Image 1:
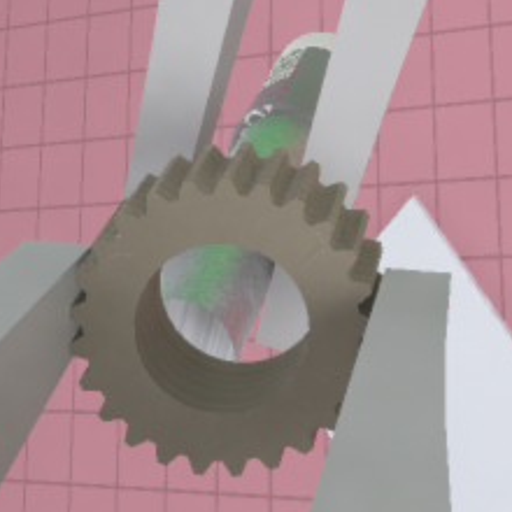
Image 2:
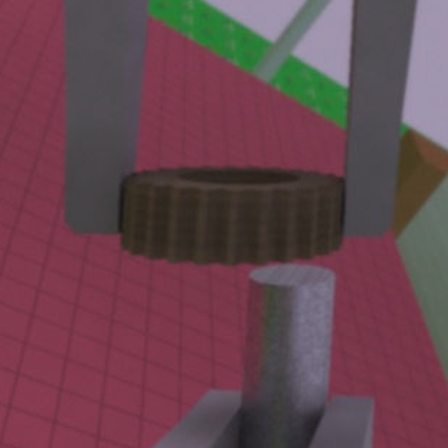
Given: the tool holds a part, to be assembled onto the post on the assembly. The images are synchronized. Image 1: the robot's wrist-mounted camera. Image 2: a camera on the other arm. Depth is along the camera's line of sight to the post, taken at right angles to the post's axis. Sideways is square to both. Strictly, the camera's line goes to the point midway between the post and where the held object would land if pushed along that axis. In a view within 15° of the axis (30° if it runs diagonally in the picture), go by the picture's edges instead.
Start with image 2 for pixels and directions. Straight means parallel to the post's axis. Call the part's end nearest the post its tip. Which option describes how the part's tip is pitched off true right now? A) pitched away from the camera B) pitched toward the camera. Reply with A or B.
B

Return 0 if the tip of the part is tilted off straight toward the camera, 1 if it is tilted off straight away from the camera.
0

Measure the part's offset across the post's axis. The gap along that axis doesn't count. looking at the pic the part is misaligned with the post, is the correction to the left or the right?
to the right

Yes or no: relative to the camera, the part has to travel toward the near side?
No

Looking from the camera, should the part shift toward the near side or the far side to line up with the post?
Far side
